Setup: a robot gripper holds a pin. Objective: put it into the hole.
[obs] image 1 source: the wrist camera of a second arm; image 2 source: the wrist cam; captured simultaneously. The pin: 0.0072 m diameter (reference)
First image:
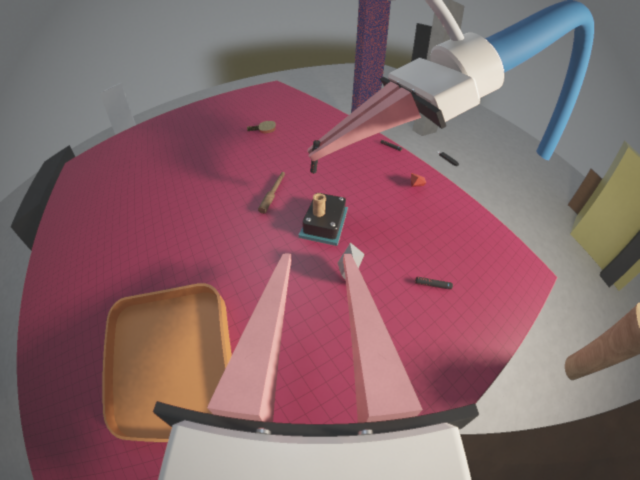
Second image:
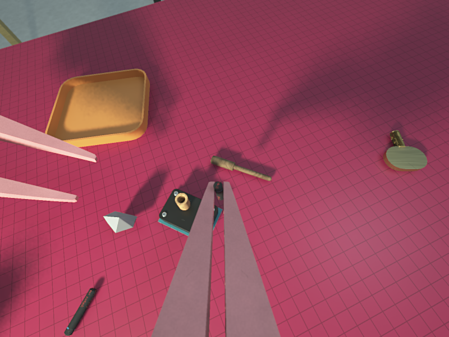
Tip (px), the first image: (313, 172)
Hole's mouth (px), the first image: (319, 197)
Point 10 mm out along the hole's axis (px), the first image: (319, 188)
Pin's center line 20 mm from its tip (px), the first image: (315, 156)
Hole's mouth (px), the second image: (181, 199)
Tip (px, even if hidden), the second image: (221, 196)
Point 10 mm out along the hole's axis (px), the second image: (179, 195)
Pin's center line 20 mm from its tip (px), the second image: (219, 191)
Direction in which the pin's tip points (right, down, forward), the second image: [0.06, 0.35, 0.94]
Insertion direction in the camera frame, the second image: [0.00, 0.41, 0.91]
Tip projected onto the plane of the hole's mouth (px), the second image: (221, 198)
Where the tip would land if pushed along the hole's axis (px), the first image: (313, 176)
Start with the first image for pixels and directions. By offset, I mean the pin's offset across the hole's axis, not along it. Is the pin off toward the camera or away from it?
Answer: away
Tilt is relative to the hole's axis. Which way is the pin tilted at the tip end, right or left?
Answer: Left
